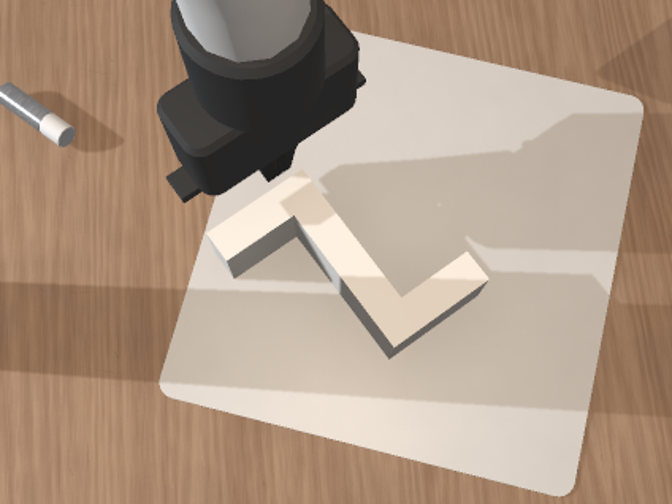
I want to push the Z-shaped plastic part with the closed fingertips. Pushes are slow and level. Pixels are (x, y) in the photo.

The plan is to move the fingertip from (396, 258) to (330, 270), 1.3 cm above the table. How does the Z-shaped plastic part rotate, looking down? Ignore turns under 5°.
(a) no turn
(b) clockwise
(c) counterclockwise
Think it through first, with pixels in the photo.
In the photo, it goes mostly left.
The center of mass is at (346, 265).
The push's line passes through the center of mass.
Pushing left, through the center of mass, slides it with almost no turn.
Answer: a
